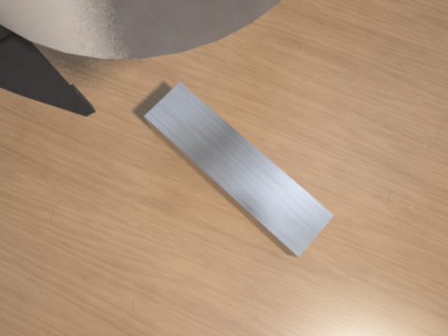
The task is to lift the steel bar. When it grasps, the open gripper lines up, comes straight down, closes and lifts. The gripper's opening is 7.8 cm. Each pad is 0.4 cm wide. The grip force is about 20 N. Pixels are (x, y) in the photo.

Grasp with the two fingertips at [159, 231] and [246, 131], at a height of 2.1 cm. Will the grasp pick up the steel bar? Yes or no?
Yes
